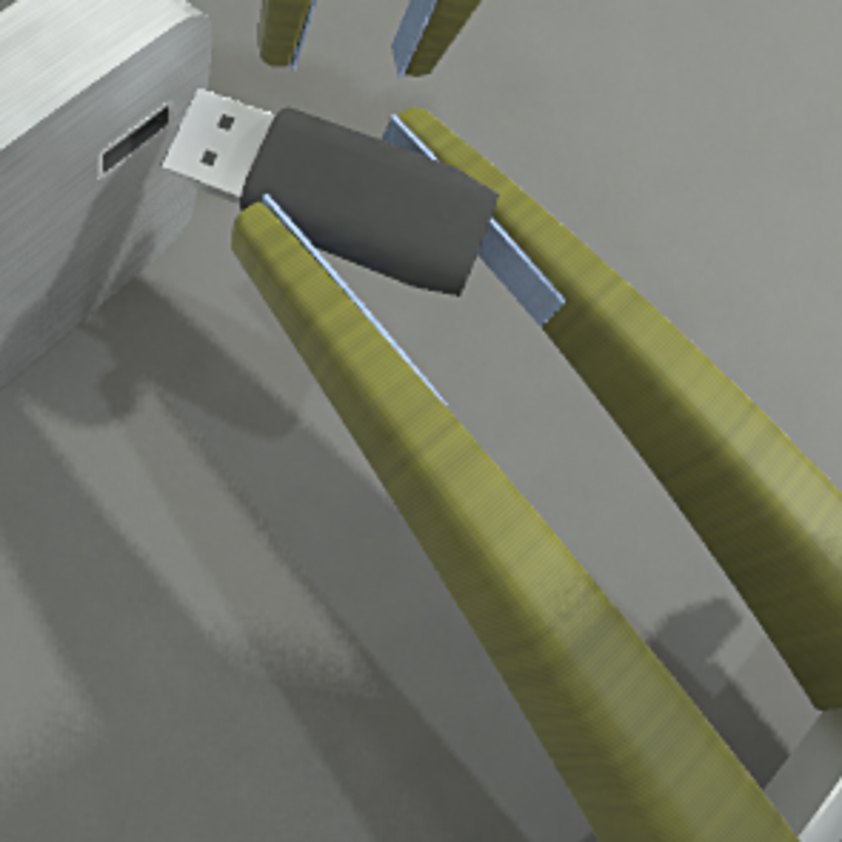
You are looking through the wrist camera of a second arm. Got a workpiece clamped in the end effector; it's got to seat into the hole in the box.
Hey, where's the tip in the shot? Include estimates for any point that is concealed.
(182, 132)
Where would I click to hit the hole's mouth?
(136, 139)
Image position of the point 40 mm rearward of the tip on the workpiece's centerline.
(468, 241)
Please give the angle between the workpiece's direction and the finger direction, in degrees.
27°
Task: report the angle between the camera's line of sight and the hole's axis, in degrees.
65°
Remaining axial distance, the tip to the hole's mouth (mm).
5 mm
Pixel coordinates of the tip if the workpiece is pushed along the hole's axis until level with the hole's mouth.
(158, 112)
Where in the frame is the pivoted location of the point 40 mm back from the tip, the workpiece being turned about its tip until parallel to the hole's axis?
(414, 331)
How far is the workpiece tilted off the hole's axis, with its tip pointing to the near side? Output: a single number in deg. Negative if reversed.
0
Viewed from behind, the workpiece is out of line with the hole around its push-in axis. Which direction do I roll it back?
Clockwise
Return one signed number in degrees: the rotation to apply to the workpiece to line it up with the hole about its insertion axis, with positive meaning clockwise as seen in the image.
21
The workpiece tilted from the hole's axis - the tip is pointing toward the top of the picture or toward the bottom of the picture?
down
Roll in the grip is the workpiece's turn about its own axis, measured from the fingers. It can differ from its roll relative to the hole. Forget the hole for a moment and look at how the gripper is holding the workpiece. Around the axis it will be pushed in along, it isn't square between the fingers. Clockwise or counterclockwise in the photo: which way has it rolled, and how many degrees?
counterclockwise, 24 degrees
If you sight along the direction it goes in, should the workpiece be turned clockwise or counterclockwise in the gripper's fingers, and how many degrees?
Clockwise, 24 degrees
